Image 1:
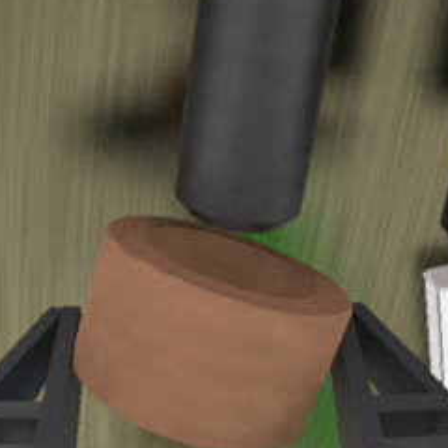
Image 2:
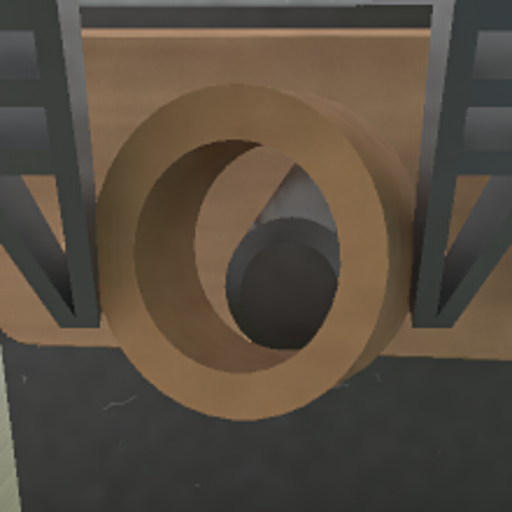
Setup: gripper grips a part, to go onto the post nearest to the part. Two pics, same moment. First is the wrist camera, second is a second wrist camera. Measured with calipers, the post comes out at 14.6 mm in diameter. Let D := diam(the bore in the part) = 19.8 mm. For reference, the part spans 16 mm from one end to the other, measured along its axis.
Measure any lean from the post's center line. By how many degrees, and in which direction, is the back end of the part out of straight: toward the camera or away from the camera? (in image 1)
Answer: 9°, toward the camera
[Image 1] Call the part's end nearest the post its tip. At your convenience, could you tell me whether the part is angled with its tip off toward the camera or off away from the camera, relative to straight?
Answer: Away
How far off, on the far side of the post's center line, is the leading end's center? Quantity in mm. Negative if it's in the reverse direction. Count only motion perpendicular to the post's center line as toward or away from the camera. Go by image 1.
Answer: -5.2
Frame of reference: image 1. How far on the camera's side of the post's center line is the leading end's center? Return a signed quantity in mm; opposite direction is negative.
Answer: 5.2
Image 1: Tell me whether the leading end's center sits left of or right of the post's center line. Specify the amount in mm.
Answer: Right, 0.4 mm
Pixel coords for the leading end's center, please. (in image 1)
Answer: (232, 260)
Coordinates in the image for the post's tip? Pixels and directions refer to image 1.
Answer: (235, 215)
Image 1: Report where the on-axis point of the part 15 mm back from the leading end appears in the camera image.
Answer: (191, 379)
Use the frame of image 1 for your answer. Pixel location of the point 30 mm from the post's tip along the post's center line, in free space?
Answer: (203, 425)
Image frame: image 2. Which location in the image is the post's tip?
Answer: (289, 293)
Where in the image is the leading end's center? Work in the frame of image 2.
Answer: (285, 249)
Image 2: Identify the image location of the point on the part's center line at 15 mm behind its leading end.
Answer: (236, 260)
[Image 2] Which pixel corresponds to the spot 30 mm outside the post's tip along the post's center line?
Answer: (249, 382)
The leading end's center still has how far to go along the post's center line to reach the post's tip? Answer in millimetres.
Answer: 3.4 mm
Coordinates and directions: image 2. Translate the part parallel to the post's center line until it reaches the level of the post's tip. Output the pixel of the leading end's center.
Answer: (289, 242)
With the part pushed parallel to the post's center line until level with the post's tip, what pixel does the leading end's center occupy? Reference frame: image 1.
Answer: (236, 232)
